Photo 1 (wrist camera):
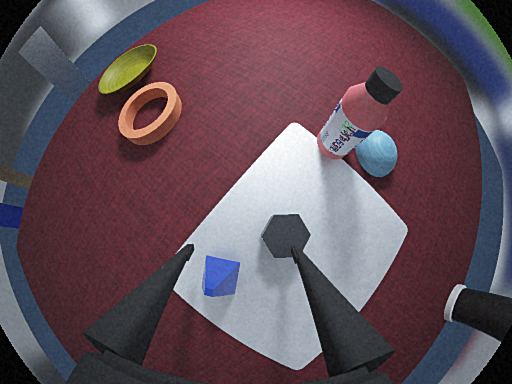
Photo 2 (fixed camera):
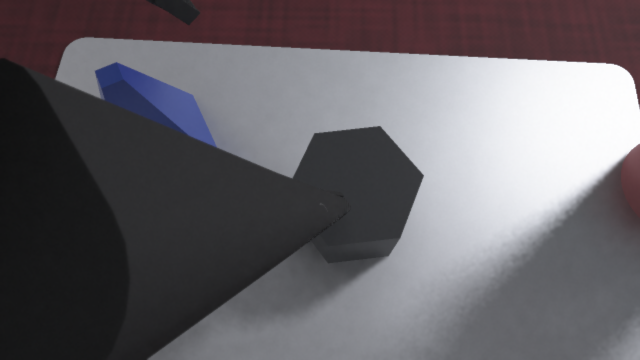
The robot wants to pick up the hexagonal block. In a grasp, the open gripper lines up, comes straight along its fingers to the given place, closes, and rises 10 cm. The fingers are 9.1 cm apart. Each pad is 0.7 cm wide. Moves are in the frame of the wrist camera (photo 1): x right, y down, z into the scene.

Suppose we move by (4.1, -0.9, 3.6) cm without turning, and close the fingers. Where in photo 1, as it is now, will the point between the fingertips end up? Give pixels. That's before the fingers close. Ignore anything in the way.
(281, 230)

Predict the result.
It's held firmly, and lifts cleanly.

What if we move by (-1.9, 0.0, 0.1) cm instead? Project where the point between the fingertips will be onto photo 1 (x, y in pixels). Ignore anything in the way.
(222, 248)

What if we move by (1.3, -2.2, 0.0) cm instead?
(255, 225)
